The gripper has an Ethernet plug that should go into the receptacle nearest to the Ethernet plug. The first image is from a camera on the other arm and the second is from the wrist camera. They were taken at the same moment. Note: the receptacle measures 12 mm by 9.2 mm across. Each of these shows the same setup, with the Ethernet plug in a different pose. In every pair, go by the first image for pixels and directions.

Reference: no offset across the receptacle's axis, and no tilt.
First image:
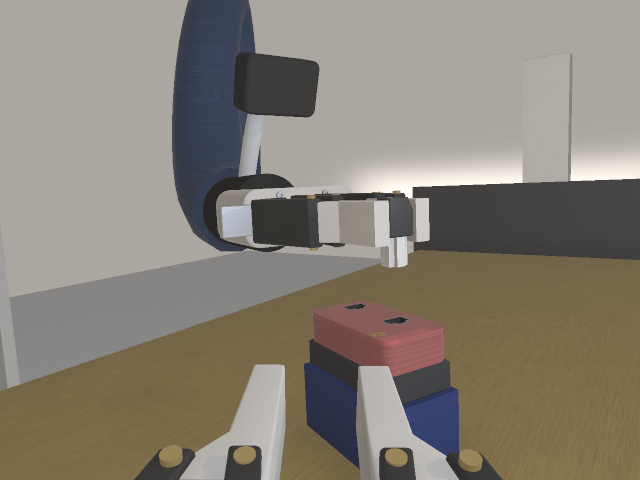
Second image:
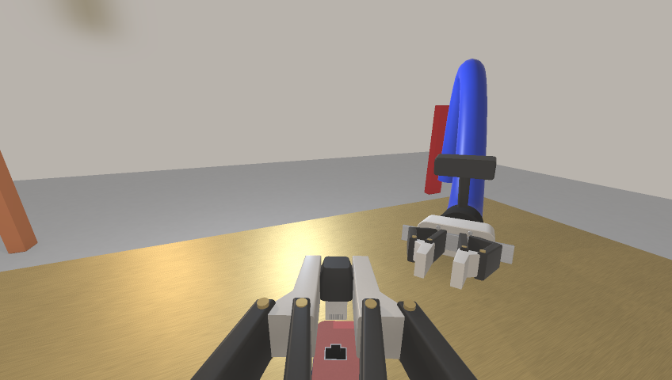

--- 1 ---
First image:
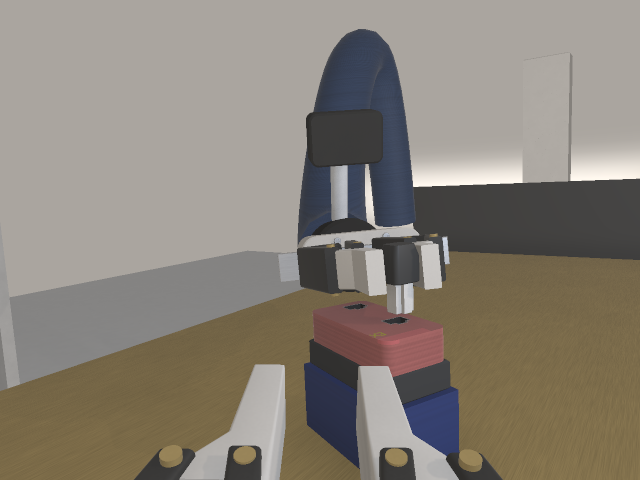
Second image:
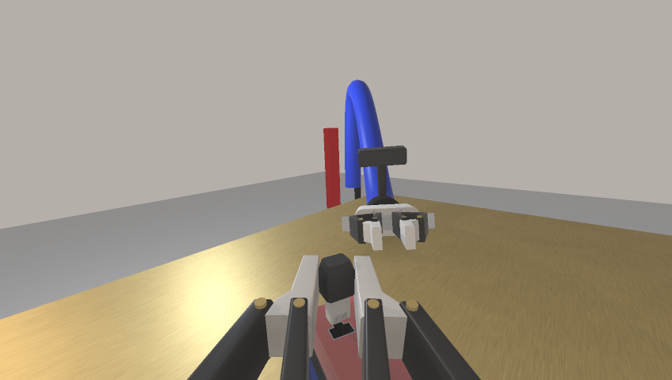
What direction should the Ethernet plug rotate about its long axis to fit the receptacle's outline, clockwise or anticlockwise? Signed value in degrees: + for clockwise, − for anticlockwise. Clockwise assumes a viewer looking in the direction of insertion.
+3
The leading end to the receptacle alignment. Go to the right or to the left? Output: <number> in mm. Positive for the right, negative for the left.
-3
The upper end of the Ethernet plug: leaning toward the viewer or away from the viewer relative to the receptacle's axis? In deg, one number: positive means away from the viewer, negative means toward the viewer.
0
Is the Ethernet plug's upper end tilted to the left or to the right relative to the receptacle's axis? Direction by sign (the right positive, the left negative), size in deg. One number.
0
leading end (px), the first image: (400,311)
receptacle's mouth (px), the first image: (395,320)
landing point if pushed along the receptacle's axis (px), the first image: (400,321)
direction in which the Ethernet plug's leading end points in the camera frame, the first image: [0.04, 0.99, 0.11]
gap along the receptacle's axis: 5 mm
